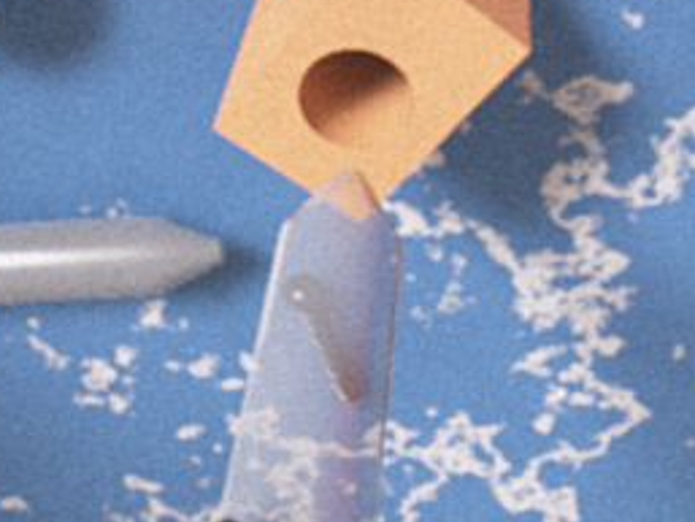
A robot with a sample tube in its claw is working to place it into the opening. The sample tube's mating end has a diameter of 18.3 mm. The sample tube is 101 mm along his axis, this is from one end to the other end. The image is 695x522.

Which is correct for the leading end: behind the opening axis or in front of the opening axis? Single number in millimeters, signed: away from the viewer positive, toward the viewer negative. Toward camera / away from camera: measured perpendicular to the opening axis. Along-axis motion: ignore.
+3.9
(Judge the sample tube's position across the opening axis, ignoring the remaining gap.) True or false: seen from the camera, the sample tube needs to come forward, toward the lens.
True
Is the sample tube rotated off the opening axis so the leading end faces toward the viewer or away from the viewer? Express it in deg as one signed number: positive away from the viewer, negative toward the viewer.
-2
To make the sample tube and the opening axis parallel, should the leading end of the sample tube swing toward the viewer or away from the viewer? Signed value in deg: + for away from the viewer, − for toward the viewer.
+2
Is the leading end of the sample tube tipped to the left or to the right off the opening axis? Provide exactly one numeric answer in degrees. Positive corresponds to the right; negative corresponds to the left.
0
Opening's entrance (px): (356, 100)
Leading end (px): (351, 180)
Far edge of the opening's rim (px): (348, 148)
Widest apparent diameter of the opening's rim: 118 px
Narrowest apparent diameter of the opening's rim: 100 px
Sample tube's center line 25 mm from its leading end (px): (335, 288)
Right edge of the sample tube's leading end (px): (366, 182)
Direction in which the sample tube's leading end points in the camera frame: [0.07, -0.67, 0.74]
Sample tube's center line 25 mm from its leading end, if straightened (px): (334, 283)
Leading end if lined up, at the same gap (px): (345, 158)
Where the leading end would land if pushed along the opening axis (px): (361, 121)
